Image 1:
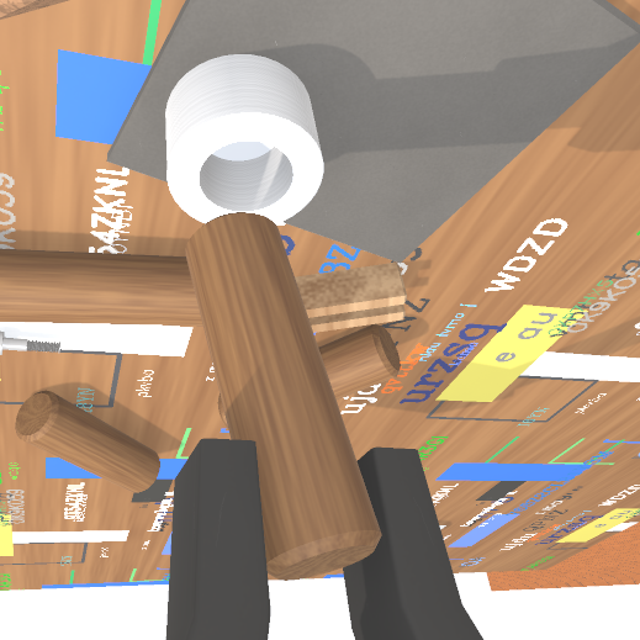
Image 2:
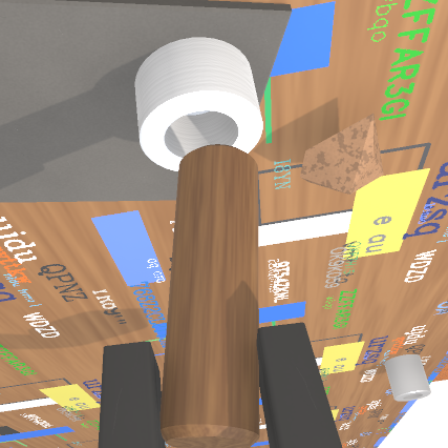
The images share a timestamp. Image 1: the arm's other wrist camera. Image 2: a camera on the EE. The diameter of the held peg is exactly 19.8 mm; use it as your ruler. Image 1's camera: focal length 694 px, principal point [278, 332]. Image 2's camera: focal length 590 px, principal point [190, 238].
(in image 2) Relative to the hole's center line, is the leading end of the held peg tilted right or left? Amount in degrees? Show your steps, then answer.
Leading end at [218, 164]
50 mm back along its center line: [211, 358]
If it were straight, that would be at [250, 356]
The difference has a component of 38.2 px left
At about 4.78 px/mm, that's 38.2 / 4.78 = 8.0 mm
Its back end leans asin(8.0 / 50) = 9° that way, so its leading end points right
Answer: right, 9°
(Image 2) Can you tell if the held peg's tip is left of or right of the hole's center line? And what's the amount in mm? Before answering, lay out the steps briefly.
Leading end at [218, 164], hole at [201, 136]
Gap along the axis ≈ 13.7 mm
Pushed straight in, it lands at [211, 123]
Its miss has a component of 12.1 px right
Scale that way ≈ 3.76 px/mm
Offset = 12.1 / 3.76 = 3.2 mm
Answer: right, 3.2 mm
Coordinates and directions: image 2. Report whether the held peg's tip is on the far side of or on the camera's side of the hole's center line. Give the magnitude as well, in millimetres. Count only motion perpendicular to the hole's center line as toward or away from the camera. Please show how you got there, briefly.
Image 2: leading end at [218, 164], hole at [201, 136]
Image 1: leading end at [231, 239], hole at [246, 178]
Let g be the gap along the axis, d the offset away from image 2's camera, and s the offset to the right in image 2
s ≈ 3.2 mm
In image 2 it looks 7.6 mm out along the axis: 0.78 g + 0.63 d - 0.01 s = 7.6
In image 1 it looks 11.9 mm out along the axis: 0.69 g - 0.68 d - 0.24 s = 11.9
Solving: g = 13.6 mm, d = -4.8 mm
Answer: camera's side, 4.8 mm
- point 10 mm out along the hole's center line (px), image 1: [250, 212]
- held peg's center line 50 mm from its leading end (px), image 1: [296, 462]
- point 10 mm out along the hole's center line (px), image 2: [206, 166]
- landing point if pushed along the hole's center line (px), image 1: [226, 192]
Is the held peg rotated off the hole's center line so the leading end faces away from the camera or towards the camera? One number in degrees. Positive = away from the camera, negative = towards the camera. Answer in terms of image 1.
-4
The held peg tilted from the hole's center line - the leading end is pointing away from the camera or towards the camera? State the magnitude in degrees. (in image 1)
towards, 4°
